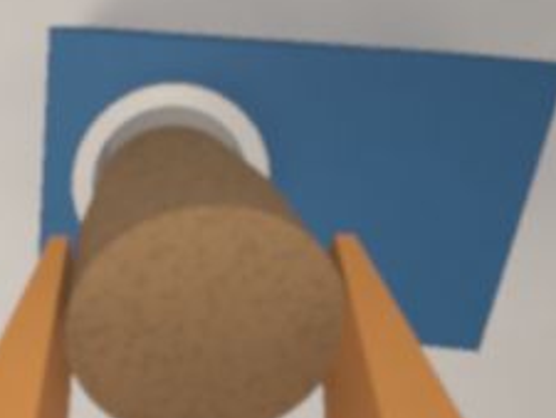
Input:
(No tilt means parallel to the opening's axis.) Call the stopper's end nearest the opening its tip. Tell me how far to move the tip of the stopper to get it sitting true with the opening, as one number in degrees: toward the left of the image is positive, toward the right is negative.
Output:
-6°
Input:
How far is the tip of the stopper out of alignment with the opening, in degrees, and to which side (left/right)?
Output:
6 degrees, left
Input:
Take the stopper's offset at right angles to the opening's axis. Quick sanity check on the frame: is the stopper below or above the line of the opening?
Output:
Above
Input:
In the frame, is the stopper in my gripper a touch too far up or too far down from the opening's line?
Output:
up
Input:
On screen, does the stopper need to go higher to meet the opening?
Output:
No
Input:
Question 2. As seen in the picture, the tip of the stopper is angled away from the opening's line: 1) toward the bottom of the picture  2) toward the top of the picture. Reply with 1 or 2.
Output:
2
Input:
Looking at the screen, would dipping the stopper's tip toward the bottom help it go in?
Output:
Yes
